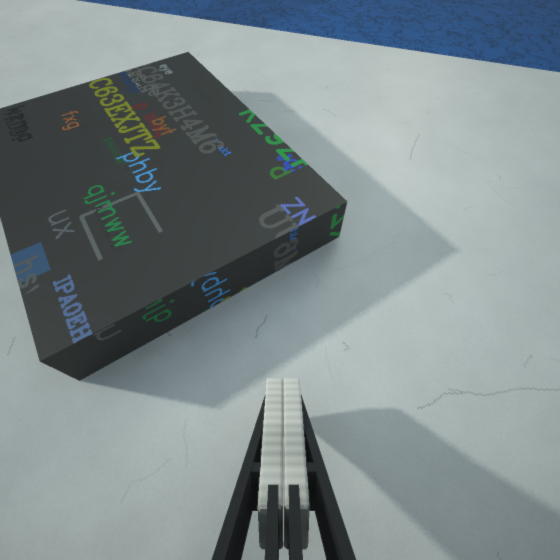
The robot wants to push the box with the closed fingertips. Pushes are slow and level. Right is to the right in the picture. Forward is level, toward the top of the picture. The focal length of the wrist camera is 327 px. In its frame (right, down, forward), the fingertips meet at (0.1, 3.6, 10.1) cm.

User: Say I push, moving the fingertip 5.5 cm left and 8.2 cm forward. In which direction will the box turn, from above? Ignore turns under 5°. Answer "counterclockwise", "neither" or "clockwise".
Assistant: neither
